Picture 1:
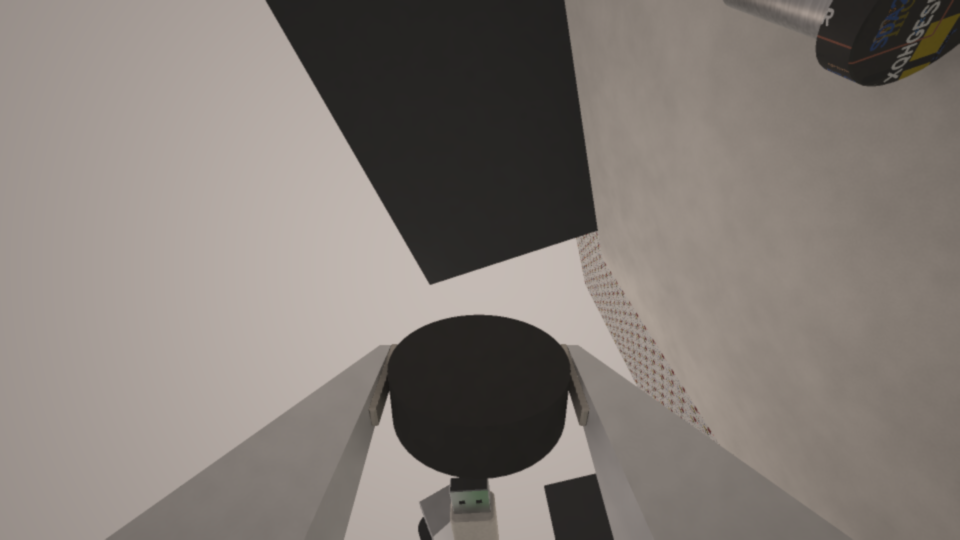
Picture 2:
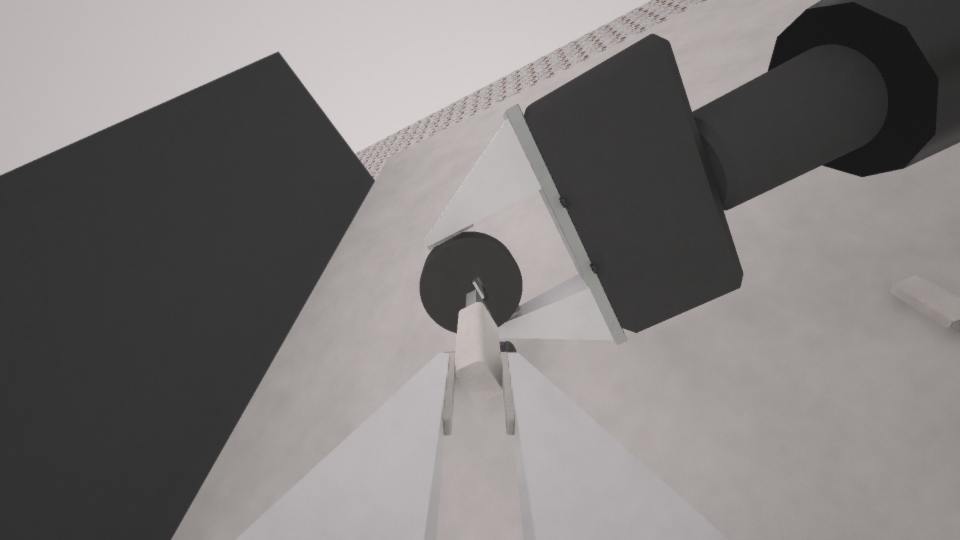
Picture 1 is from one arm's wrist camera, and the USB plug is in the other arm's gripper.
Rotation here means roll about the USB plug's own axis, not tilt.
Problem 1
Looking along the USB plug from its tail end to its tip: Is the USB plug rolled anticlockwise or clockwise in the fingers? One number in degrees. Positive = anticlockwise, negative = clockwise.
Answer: 28
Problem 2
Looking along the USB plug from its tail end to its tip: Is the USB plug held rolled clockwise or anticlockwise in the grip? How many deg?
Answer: Anticlockwise, 28°
